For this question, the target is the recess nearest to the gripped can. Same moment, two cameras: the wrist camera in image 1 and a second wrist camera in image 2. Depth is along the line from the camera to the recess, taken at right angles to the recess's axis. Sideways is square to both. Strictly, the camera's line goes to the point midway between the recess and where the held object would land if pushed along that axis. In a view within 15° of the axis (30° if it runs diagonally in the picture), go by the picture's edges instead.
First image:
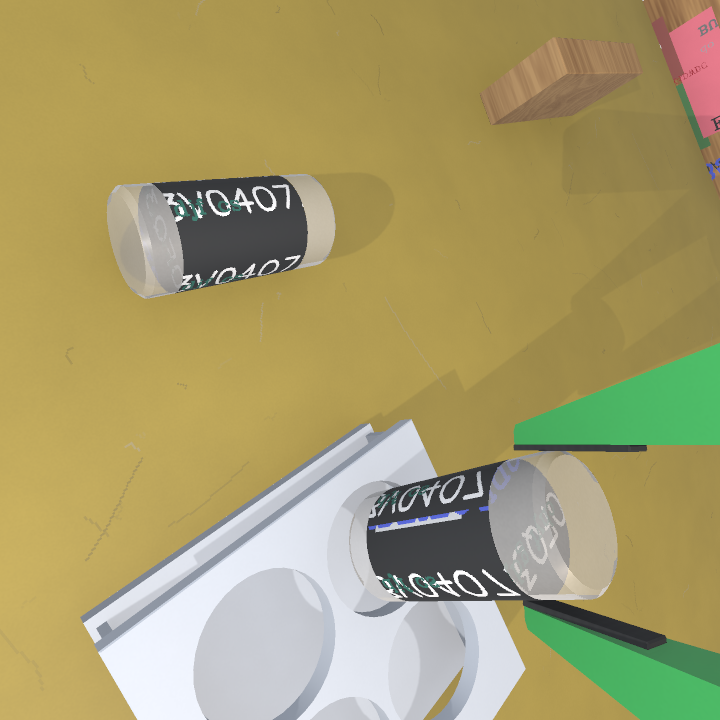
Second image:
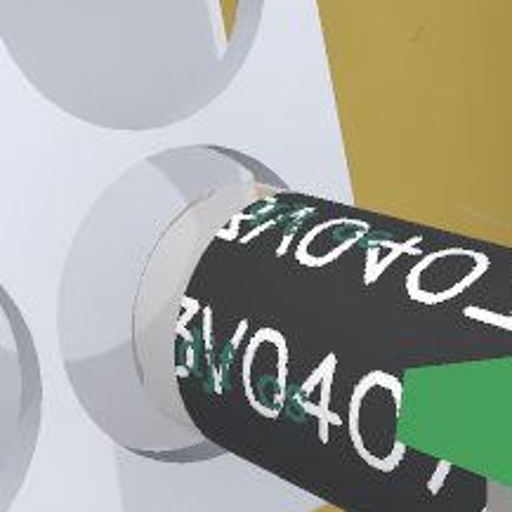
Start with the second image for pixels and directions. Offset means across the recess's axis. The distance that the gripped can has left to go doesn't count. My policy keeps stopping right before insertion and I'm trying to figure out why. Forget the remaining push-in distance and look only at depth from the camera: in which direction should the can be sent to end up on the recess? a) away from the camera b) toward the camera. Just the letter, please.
b
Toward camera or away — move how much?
1.3 mm toward the camera.
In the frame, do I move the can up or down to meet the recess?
down
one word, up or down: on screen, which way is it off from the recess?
up
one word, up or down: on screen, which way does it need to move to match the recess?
down
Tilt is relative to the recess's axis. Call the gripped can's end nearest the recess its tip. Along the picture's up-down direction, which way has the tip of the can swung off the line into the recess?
Upward
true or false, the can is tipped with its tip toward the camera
true
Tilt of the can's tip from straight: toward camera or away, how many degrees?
Toward, 11°
